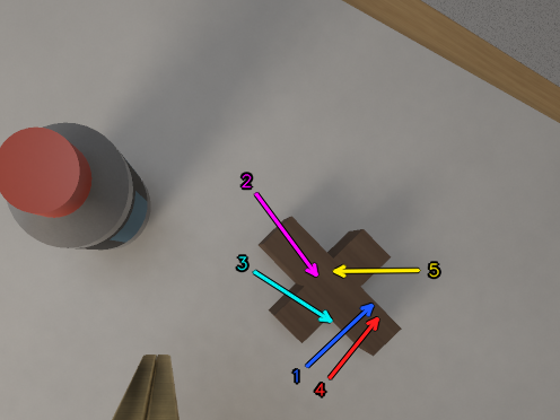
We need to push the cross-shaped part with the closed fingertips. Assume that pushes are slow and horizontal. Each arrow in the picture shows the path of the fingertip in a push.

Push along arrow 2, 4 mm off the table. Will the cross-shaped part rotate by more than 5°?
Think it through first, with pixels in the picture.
The push goes from (256, 194) to (316, 274).
In the picture, it goes mostly down.
The center of mass is at (326, 284).
The push's line passes through the center of mass.
Pushing down, through the center of mass, slides it with almost no turn.
Answer: No
